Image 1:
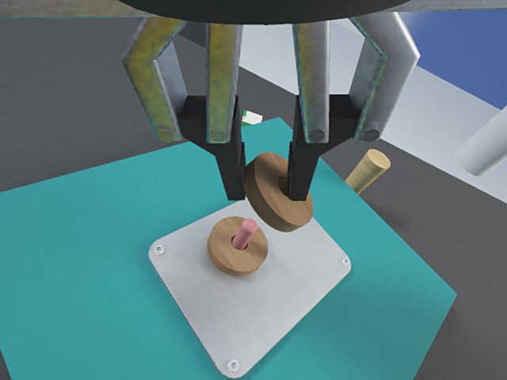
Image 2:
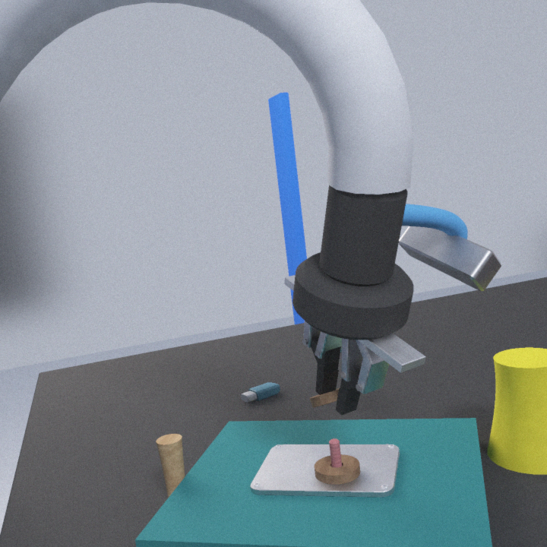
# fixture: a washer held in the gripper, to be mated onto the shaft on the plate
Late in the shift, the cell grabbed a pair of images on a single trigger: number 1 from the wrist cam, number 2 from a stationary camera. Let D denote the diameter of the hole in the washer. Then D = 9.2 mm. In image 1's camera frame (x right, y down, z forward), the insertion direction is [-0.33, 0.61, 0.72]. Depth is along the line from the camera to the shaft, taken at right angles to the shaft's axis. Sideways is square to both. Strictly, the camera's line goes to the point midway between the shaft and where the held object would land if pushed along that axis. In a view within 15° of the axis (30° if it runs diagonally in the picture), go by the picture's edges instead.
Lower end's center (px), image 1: [273, 195]
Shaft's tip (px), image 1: [251, 223]
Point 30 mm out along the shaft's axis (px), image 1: [275, 184]
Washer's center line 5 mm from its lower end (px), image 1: [282, 189]
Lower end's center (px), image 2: [334, 400]
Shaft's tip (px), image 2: [334, 440]
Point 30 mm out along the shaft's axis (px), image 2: [329, 399]
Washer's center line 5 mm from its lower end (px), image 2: [332, 393]
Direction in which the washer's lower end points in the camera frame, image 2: [0.30, 0.94, -0.17]
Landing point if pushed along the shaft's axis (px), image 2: [338, 438]
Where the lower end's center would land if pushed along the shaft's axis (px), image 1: [250, 230]
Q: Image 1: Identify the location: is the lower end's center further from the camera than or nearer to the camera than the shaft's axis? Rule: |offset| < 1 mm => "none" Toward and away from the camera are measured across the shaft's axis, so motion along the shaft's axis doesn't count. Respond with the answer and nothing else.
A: Nearer
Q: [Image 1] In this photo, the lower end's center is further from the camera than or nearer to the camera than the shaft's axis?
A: Nearer
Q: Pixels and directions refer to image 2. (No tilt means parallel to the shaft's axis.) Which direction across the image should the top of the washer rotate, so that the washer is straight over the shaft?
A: Right
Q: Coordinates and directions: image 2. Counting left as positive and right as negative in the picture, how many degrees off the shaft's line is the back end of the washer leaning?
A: 12°
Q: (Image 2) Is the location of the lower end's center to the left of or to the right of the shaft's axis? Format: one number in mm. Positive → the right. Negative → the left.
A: 3.2
